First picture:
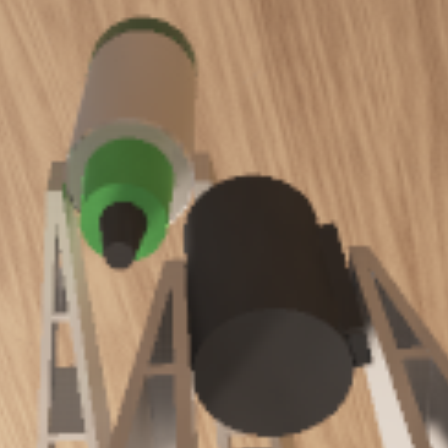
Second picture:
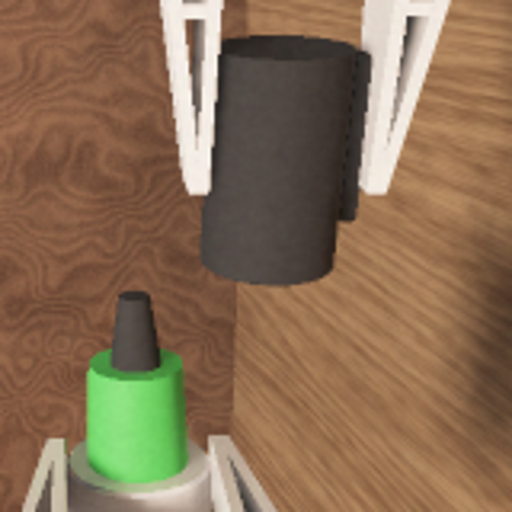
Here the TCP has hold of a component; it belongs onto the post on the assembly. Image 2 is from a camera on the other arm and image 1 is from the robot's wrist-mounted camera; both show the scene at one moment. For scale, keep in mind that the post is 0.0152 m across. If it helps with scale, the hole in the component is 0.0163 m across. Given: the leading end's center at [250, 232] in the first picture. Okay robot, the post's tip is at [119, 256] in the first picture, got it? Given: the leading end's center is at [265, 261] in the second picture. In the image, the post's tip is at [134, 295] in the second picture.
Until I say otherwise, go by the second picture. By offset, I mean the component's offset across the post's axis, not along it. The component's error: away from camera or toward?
Away from the camera.
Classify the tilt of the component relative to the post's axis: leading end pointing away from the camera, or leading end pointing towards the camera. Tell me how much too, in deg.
Away, 4°
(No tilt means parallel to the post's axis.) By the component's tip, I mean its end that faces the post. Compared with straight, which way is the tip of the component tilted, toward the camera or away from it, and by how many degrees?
Away from the camera, 4°
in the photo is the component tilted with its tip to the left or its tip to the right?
left
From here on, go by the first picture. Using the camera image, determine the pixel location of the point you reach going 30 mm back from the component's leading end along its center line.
[271, 369]
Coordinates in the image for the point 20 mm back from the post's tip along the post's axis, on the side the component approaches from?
[109, 331]
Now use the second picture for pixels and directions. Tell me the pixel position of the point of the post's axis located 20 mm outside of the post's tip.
[131, 158]
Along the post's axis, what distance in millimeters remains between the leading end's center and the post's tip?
3.0 mm
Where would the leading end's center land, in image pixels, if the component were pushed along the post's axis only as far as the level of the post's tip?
[265, 281]
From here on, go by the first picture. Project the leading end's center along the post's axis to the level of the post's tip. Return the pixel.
[249, 222]
